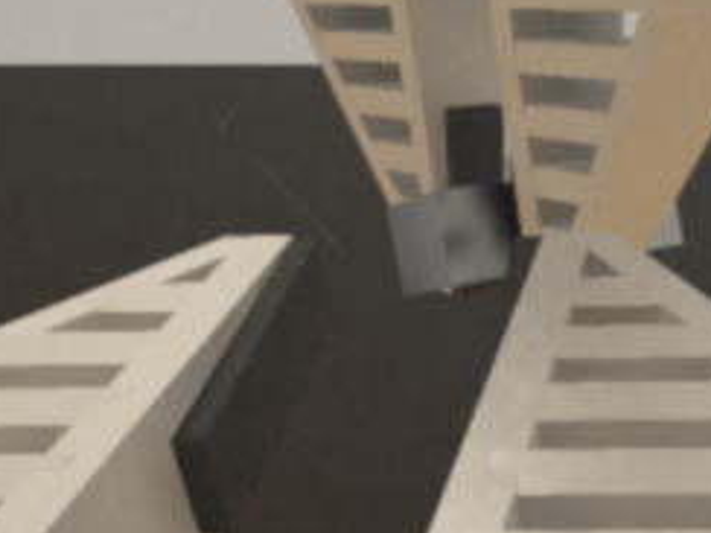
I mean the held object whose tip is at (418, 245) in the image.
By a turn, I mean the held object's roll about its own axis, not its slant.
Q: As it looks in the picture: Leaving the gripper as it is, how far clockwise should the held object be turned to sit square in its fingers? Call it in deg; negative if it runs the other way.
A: 17

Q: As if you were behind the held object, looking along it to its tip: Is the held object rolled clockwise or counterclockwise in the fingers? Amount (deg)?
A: Clockwise, 17°

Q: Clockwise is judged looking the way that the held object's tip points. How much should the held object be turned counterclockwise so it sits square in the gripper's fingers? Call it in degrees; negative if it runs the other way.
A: 17
